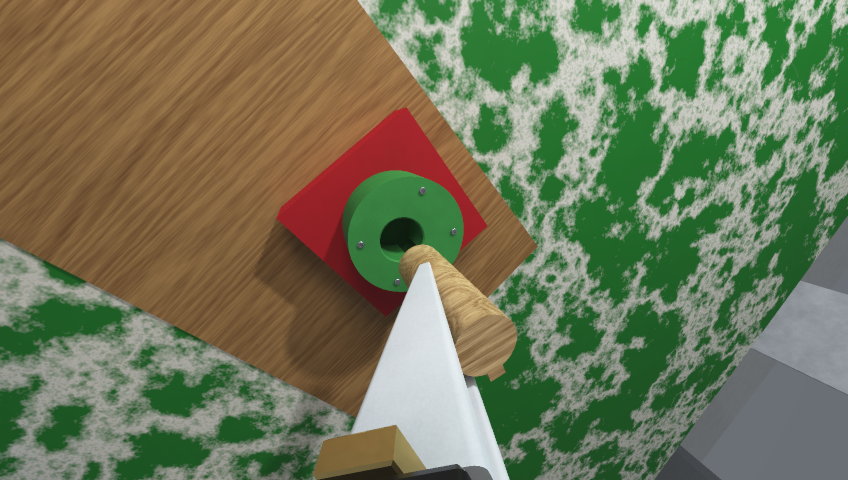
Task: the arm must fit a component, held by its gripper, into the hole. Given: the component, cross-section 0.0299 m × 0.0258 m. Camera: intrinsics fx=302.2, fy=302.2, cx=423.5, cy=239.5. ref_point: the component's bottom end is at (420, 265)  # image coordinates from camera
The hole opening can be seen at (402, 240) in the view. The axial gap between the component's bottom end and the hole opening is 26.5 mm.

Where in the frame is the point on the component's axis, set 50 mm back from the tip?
(456, 310)
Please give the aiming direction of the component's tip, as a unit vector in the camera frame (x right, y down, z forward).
[-0.33, -0.31, 0.89]
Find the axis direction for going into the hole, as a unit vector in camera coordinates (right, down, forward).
[-0.33, -0.31, 0.89]
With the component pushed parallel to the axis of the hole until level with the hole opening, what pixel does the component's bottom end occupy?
(407, 250)
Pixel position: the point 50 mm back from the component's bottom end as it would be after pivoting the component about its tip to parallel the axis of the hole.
(457, 309)
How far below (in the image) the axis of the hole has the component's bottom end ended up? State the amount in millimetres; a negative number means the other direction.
+7
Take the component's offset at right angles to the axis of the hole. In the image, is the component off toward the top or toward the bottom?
Bottom
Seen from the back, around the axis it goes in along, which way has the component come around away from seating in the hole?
Clockwise
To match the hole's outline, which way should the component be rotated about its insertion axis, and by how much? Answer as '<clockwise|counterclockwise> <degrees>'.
counterclockwise 15
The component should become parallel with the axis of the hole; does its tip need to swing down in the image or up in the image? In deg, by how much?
0°
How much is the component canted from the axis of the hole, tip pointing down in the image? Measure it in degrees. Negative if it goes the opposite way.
0
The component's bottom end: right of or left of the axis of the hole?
Right
